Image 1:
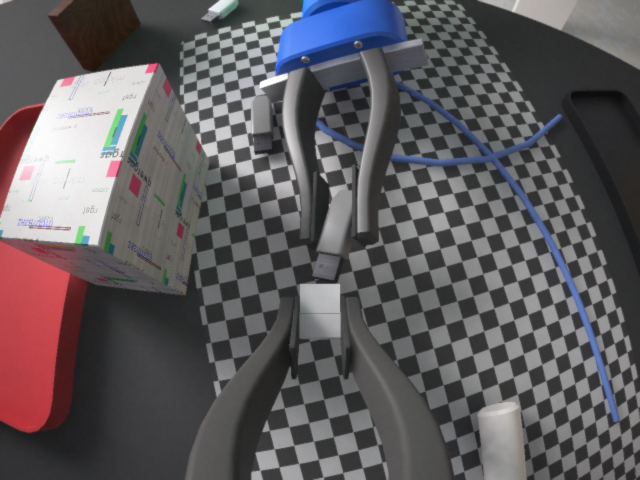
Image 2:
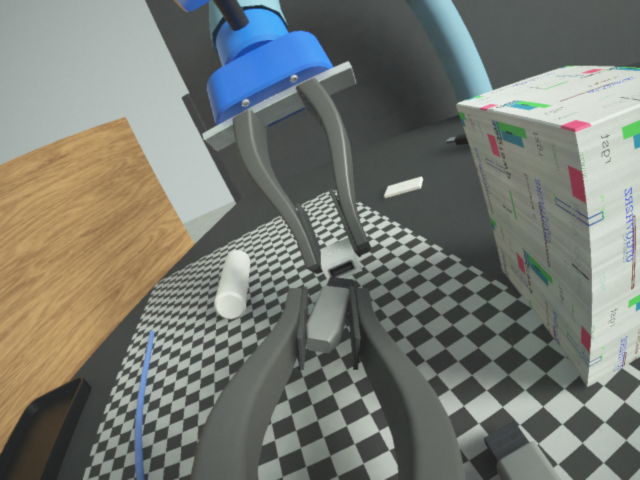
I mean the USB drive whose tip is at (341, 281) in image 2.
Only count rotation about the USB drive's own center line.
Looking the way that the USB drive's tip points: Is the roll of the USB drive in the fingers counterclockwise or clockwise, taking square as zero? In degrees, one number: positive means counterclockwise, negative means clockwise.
1
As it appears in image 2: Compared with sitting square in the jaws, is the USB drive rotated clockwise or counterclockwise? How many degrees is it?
1° counterclockwise
